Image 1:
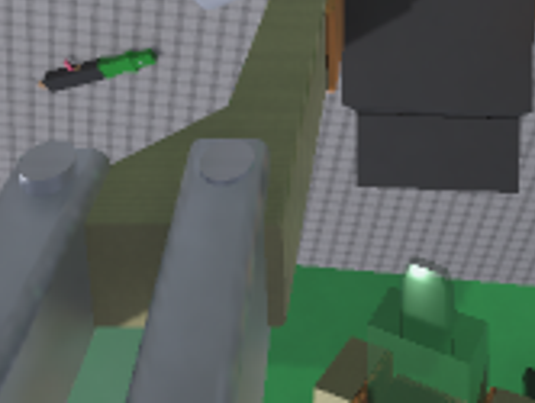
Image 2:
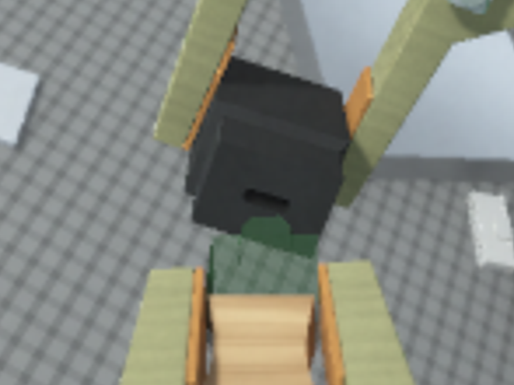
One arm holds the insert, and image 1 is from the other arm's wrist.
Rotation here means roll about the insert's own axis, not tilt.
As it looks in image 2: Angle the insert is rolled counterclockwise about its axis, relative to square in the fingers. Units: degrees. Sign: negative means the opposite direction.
0
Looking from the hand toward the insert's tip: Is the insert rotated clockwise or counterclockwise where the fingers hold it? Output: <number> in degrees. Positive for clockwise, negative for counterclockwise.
0
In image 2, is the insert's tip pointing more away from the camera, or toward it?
Away
